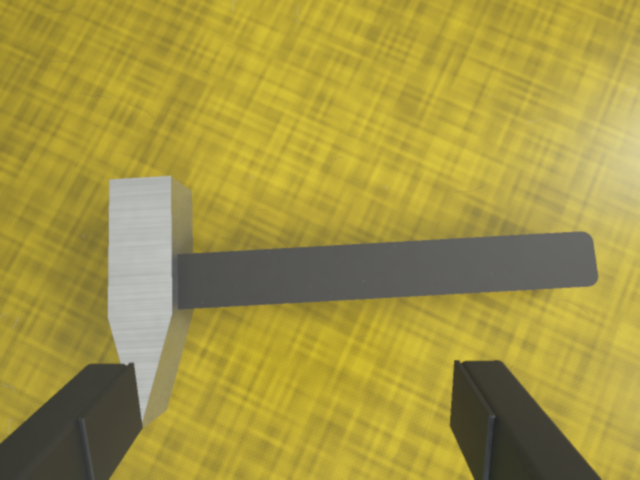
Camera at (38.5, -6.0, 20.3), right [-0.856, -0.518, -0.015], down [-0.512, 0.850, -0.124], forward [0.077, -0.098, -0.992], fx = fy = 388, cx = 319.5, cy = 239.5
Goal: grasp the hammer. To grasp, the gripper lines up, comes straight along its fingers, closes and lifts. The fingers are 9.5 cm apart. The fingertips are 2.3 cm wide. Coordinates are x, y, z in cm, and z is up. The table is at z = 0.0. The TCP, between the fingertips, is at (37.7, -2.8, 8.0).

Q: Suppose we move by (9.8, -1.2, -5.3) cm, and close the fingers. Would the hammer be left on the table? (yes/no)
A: no

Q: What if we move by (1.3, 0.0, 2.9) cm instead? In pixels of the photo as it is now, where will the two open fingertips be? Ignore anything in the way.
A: (34, 397) and (439, 394)

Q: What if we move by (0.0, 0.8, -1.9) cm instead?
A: (152, 400) and (422, 399)

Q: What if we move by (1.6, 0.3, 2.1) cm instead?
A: (42, 394) and (415, 391)
